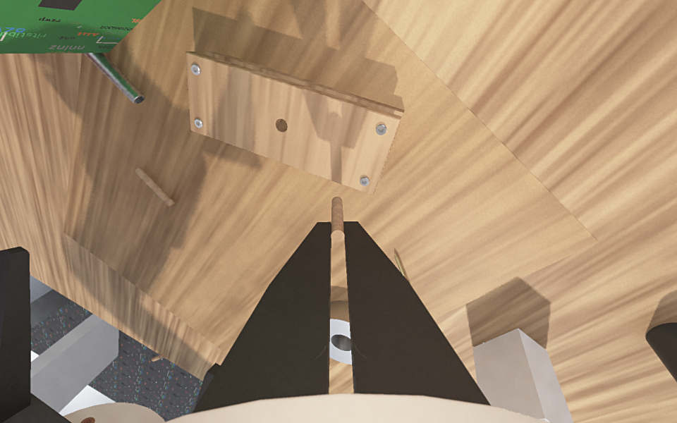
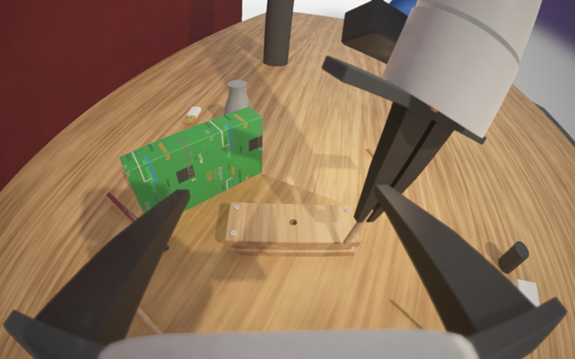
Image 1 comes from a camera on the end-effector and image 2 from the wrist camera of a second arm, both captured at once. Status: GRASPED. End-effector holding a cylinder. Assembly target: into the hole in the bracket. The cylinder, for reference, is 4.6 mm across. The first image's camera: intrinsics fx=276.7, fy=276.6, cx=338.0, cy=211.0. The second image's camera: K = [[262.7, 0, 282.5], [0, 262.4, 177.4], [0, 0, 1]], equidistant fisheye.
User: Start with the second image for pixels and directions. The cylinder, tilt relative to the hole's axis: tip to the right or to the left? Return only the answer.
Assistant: left
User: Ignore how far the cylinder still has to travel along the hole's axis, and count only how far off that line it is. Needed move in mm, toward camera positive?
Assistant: -9 mm
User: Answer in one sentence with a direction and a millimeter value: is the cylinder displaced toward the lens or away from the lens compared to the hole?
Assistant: It is displaced 9 mm toward the lens.
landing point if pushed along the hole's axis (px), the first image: (341, 194)
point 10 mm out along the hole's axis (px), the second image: (294, 213)
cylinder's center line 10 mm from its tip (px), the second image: (353, 232)
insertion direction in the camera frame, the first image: [0.29, -0.48, 0.83]
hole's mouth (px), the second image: (293, 222)
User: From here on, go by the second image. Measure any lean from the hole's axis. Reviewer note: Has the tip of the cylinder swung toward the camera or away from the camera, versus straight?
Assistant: The tip has swung 14° toward the camera.
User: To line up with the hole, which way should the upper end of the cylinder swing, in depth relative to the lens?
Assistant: Toward the lens
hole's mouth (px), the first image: (280, 125)
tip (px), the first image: (337, 201)
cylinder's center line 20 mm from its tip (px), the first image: (337, 222)
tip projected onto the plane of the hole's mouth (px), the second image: (343, 248)
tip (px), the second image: (346, 242)
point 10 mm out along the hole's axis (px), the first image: (269, 131)
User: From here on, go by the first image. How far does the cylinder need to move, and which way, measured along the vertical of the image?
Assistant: 29 mm toward the top
